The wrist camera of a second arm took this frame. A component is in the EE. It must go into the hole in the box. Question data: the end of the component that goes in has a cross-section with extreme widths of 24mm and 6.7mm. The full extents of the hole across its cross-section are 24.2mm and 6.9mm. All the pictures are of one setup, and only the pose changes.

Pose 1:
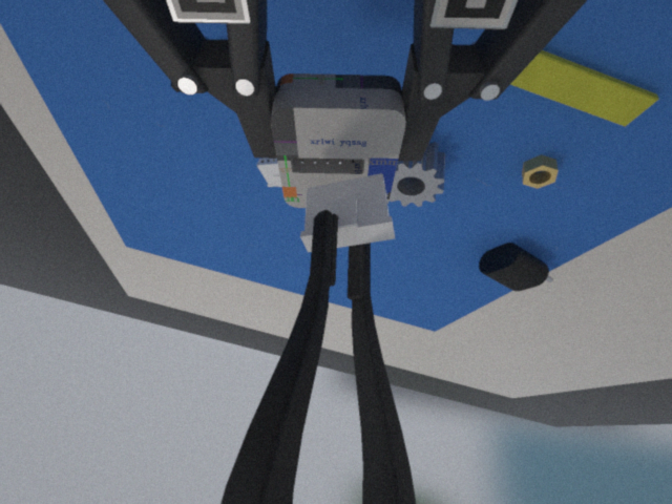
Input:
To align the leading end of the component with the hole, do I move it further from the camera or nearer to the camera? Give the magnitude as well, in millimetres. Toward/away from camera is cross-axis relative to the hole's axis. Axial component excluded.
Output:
Further, 0.6 mm
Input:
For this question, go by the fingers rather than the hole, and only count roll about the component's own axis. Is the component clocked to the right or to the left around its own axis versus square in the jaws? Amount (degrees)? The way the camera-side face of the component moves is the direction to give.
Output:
Right, 26°
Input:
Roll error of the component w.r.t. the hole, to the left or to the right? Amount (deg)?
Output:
Left, 14°
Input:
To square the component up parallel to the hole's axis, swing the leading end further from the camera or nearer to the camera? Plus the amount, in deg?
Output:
Nearer, 7°
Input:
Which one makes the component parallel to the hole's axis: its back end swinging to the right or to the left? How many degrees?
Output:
Left, 1°
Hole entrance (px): (327, 166)

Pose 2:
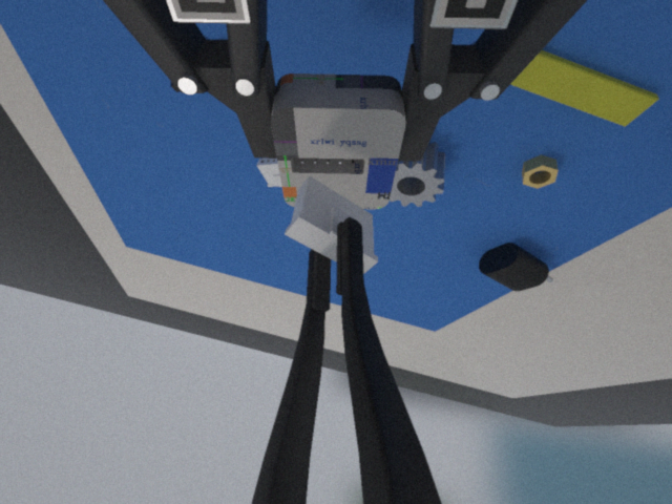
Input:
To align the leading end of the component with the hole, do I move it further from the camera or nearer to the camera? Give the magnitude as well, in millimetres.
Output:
Nearer, 0.1 mm
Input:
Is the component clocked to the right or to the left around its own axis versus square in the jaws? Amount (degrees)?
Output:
Left, 1°
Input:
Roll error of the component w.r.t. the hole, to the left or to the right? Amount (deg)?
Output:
Right, 34°
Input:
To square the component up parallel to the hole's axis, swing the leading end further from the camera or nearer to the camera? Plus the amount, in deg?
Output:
Nearer, 15°
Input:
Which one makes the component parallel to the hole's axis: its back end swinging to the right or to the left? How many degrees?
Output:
Right, 2°
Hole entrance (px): (327, 166)
